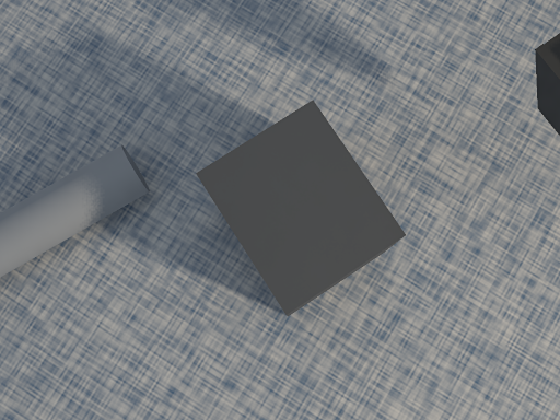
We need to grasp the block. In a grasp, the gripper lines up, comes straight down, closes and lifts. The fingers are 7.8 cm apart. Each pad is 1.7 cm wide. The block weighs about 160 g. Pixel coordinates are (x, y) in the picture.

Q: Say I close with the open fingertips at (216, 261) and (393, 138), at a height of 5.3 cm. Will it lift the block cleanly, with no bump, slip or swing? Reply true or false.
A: true
